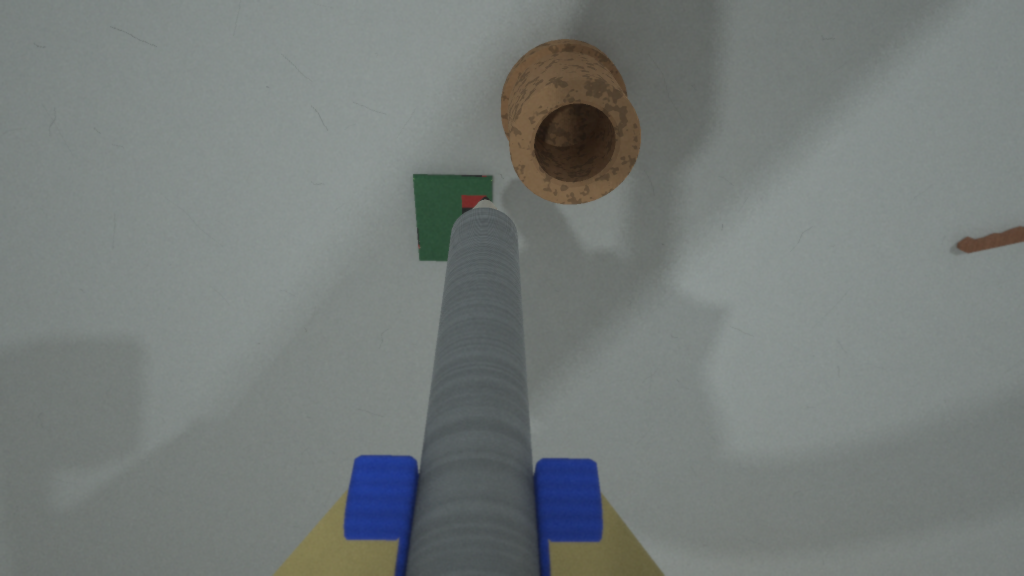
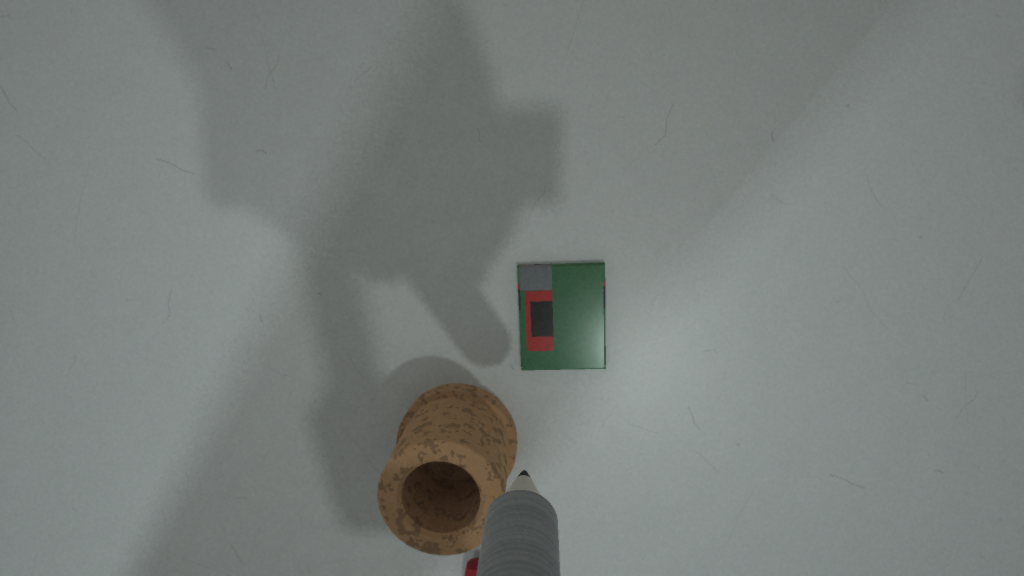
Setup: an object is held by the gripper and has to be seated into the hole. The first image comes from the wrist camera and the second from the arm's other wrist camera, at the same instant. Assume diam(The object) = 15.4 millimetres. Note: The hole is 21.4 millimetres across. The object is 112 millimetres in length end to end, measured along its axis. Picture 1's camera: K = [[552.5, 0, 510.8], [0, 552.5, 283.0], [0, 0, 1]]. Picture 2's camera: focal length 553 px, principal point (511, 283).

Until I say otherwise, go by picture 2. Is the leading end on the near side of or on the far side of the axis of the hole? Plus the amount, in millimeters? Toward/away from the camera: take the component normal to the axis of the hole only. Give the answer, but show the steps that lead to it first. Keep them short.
Picture 2: leading end at (524, 472), hole at (440, 499)
Picture 1: leading end at (485, 199), hole at (575, 145)
Let g be the gap along the axis, d the offset away from picture 2's camera, and s the offset to the right in picture 2
s ≈ 19.9 mm
In picture 2 it looks -11.4 mm out along the axis: 0.56 g + 0.82 d - 0.09 s = -11.4
In picture 1 it looks 5.0 mm out along the axis: 0.38 g - 0.76 d - 0.53 s = 5.0
Solving: g = 7.4 mm, d = -16.8 mm
Answer: 16.8 mm to the near side
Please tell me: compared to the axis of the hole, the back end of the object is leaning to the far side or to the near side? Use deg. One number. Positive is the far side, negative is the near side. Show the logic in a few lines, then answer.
Leading end at (524, 472)
30 mm back along its center line: (519, 556)
If it were straight, that would be at (519, 556)
The difference has a component of 0.0 px to the far side
At about 4.54 px/mm, that's 0.0 / 4.54 = 0.0 mm
Its back end leans asin(0.0 / 30) = 0° that way
Answer: 0
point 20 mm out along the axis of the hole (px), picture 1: (585, 177)
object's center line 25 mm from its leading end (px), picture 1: (484, 249)
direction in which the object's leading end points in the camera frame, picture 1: [-0.02, -0.57, 0.82]
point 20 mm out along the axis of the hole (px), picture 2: (424, 550)
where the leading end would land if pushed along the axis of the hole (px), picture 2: (525, 457)
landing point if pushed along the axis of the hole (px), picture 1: (486, 186)
